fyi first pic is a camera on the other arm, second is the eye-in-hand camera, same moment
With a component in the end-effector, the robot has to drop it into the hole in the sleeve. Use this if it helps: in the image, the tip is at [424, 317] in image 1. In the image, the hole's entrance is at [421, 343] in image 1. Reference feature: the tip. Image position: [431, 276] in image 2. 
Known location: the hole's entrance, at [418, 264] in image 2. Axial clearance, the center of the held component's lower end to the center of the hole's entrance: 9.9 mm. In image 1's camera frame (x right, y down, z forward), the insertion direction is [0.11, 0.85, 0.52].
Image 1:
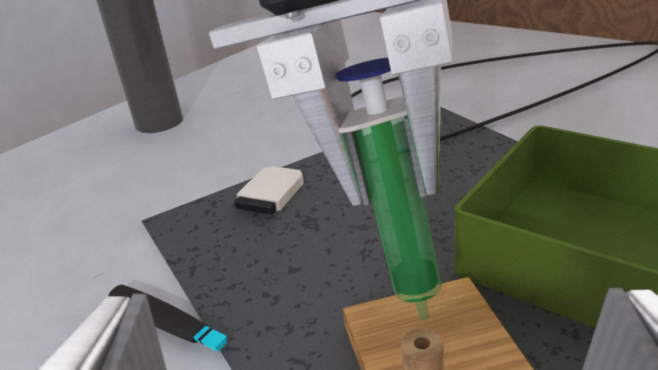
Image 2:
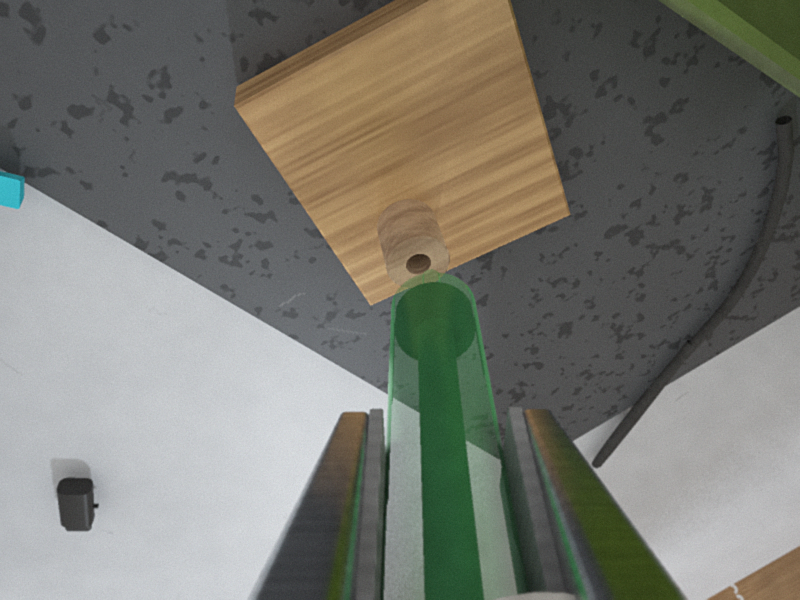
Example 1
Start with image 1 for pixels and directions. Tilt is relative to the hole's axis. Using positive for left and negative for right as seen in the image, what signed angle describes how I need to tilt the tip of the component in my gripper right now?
9°
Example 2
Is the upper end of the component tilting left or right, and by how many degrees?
Left, 9 degrees
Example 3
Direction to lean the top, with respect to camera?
Toward the camera.
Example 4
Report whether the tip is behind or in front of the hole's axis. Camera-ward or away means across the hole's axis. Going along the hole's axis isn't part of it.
behind
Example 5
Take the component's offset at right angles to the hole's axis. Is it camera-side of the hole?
No.
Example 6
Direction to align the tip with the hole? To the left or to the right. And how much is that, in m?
left, 0.001 m
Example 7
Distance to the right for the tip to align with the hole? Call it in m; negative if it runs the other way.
-0.001
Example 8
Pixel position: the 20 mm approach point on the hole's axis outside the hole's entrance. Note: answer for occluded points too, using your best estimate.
[420, 305]
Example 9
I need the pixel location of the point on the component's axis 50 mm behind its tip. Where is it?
[398, 201]
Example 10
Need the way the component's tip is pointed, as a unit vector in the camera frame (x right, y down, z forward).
[0.24, 0.90, 0.35]
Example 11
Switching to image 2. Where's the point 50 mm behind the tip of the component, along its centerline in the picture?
[442, 439]
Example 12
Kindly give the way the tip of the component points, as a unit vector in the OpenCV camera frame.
[0.01, -0.55, 0.84]
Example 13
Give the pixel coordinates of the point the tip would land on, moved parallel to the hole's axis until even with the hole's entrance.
[422, 251]
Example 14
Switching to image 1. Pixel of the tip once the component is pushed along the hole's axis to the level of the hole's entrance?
[424, 335]
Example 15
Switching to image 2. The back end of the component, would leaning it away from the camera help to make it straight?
Yes
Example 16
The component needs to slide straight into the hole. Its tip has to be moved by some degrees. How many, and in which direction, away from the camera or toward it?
11 degrees, toward the camera.
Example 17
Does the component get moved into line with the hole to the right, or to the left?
left
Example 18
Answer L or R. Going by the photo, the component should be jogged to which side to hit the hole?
L
